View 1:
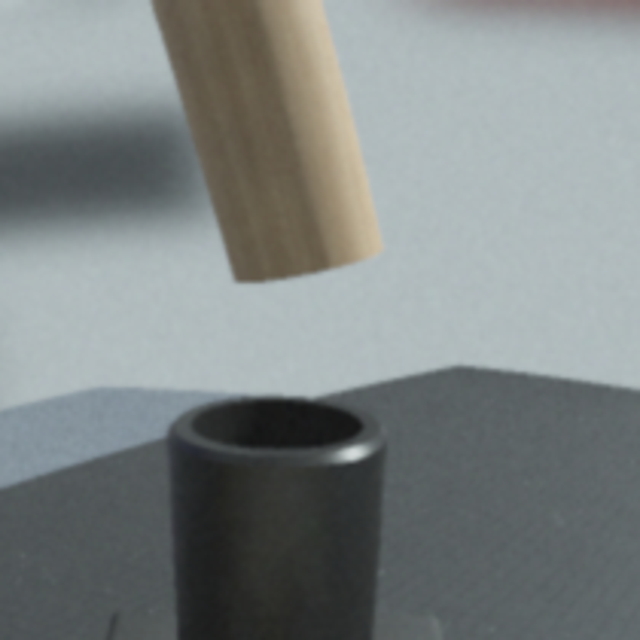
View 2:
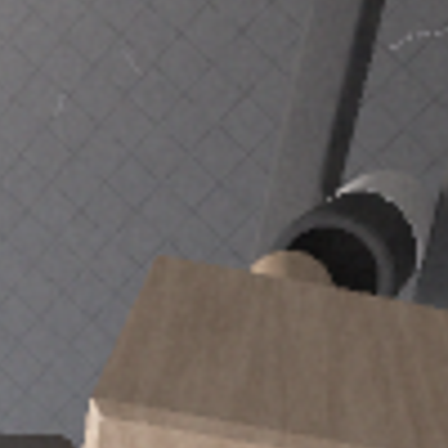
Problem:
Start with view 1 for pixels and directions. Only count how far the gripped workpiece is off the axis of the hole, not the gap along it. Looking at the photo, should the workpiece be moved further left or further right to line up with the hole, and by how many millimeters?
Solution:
Further left, 1.5 mm
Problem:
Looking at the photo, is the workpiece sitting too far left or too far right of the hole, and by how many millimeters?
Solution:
Too far right, 1.5 mm
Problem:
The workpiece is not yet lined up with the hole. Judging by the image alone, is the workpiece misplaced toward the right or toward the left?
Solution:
Toward the right
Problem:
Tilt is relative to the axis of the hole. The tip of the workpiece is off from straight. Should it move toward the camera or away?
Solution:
toward
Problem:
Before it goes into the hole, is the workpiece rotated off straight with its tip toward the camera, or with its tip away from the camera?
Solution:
It's rotated with its tip away from the camera.
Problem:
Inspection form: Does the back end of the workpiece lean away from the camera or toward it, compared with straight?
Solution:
The back end leans 2° toward the camera.
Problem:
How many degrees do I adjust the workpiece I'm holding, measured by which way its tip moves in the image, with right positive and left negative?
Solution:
-14°
